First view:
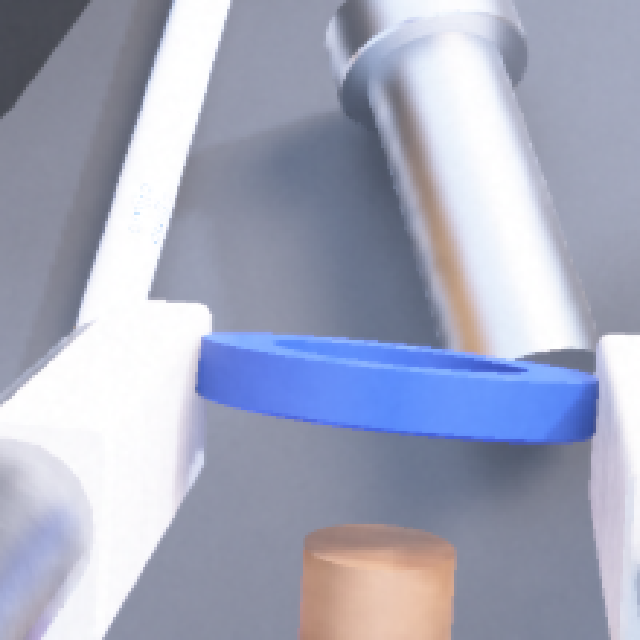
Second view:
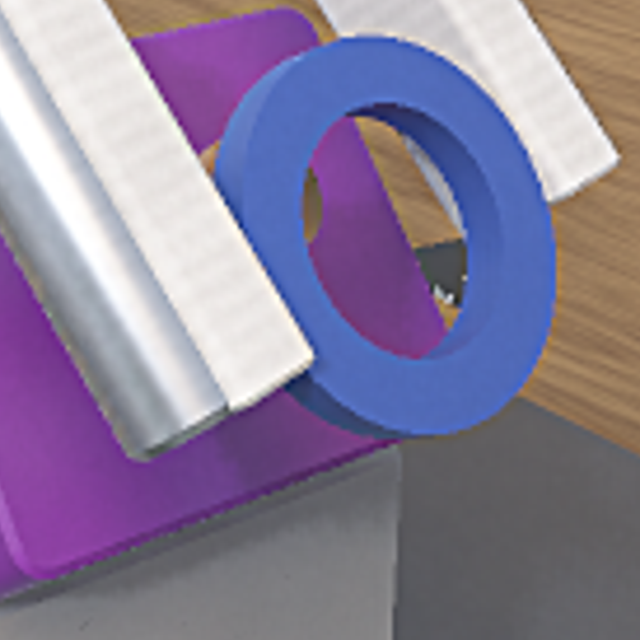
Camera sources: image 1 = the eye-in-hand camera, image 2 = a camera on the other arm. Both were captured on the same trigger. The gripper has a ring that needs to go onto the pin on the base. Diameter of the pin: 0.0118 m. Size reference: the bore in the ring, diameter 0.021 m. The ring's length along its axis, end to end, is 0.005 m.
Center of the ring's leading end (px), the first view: x=394, y=413
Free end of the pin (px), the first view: x=379, y=546
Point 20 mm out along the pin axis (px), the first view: x=393, y=288
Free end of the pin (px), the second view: x=266, y=190
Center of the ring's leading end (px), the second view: x=370, y=239
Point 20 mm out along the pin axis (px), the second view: x=406, y=104
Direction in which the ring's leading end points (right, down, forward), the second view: [-0.49, 0.29, 0.82]
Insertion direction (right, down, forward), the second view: [-0.45, 0.43, 0.78]
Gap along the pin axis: 8 mm
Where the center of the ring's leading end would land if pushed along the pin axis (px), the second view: x=311, y=270
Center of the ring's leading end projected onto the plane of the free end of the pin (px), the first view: x=388, y=517

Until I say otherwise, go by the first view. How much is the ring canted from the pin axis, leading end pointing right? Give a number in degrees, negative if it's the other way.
-3

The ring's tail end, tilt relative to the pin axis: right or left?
Right

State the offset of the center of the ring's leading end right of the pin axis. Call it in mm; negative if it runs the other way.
1

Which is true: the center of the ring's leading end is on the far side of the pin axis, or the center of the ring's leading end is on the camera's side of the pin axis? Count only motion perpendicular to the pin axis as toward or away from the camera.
Far side

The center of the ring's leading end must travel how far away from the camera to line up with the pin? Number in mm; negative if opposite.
-8

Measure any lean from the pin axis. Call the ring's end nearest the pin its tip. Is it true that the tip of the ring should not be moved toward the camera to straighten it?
Yes
